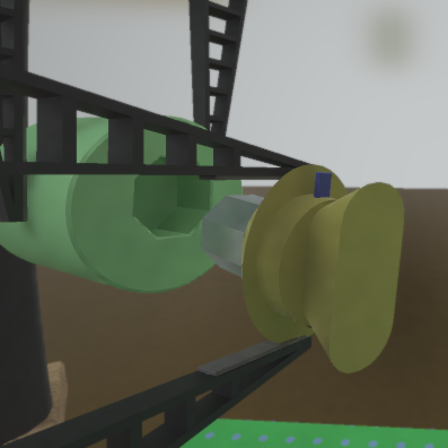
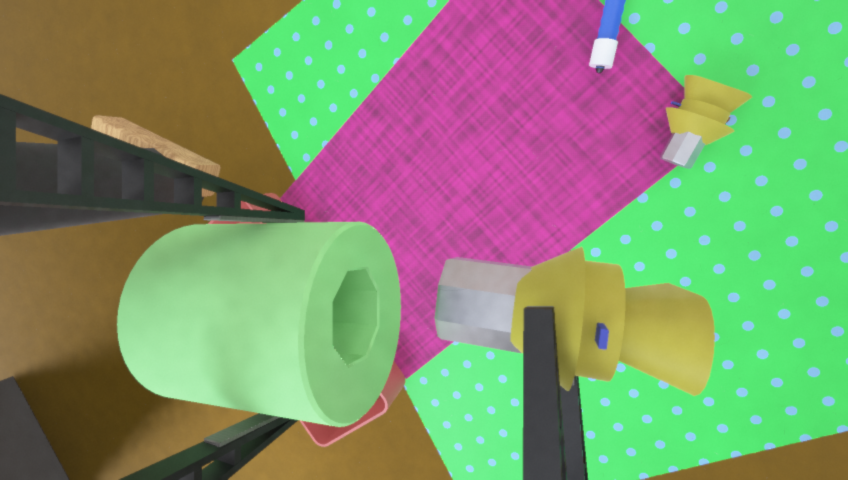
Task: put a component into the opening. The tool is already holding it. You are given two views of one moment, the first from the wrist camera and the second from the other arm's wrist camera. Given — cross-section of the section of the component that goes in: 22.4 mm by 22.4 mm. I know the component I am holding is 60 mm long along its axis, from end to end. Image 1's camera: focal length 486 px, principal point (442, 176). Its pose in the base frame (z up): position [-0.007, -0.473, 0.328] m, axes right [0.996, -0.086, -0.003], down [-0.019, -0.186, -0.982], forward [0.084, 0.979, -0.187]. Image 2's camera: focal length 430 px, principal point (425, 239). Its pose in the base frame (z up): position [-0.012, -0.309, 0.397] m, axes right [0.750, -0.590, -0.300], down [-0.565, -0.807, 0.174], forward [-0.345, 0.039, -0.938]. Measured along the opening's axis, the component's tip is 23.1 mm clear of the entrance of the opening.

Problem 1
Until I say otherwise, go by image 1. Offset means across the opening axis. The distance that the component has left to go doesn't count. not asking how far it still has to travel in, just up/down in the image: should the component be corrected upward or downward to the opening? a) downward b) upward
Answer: b
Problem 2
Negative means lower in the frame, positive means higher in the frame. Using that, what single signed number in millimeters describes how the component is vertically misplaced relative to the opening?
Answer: -8 mm
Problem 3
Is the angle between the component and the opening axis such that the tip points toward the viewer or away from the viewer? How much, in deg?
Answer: Away, 6°
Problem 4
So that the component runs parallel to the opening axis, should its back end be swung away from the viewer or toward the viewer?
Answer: Away
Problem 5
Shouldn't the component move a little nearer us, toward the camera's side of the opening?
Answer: Yes
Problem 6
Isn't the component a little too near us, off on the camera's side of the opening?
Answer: No
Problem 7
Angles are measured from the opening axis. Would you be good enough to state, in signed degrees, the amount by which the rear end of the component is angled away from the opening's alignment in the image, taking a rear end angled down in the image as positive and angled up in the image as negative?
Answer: +6°
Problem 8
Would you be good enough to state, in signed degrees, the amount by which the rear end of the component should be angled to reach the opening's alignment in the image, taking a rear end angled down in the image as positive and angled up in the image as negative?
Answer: -6°
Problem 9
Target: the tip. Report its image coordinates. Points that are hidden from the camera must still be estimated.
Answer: (234, 229)
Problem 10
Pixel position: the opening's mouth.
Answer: (175, 196)
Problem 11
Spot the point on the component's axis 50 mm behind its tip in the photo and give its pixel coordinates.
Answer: (342, 267)
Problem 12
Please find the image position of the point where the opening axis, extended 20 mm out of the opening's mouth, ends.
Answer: (214, 201)
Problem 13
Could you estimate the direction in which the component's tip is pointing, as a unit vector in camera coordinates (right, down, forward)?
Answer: [-0.80, -0.13, 0.59]
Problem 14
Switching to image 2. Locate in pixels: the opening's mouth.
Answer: (358, 315)
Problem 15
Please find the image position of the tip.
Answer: (445, 296)
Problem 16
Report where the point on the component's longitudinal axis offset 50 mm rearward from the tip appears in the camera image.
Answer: (635, 325)
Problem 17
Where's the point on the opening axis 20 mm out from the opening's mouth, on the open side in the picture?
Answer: (424, 319)
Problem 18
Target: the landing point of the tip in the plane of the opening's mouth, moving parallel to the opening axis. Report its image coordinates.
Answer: (372, 292)
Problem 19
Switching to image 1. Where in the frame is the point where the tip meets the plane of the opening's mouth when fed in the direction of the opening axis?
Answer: (190, 222)
